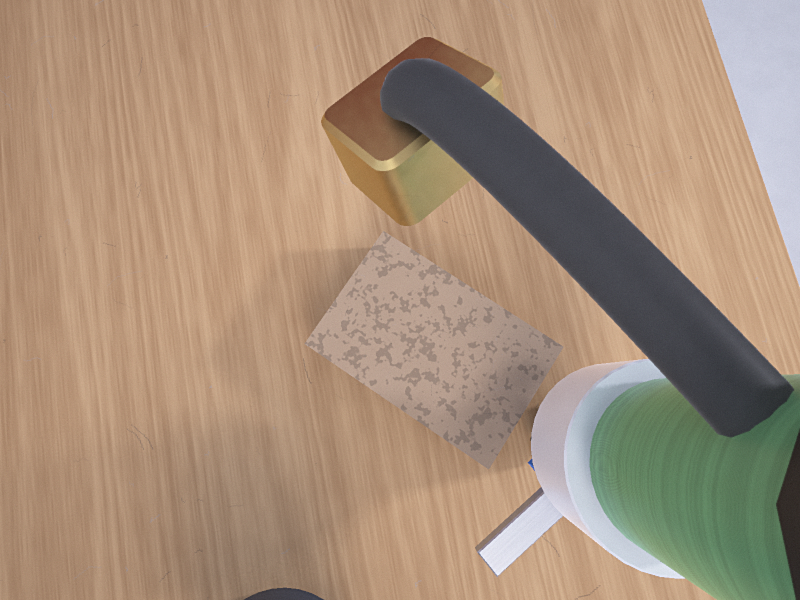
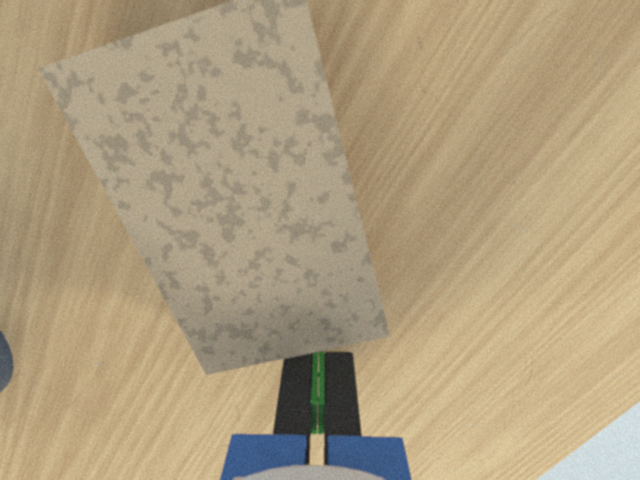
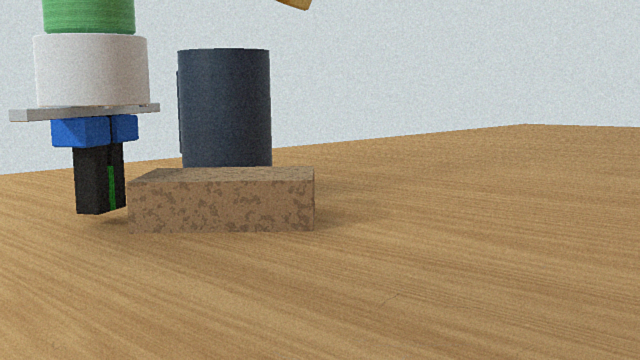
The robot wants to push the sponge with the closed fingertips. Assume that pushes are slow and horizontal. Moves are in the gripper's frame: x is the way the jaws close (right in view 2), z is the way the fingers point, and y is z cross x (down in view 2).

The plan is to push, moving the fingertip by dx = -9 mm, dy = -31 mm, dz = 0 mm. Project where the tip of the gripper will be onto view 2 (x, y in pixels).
(293, 298)

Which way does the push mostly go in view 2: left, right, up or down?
up

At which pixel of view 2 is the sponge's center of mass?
(251, 207)

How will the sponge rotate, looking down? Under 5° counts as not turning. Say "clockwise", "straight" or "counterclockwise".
straight

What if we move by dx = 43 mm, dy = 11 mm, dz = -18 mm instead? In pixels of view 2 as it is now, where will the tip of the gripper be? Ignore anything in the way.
(436, 428)

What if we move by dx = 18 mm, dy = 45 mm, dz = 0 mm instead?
(358, 442)

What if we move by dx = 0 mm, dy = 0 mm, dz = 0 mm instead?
(318, 365)
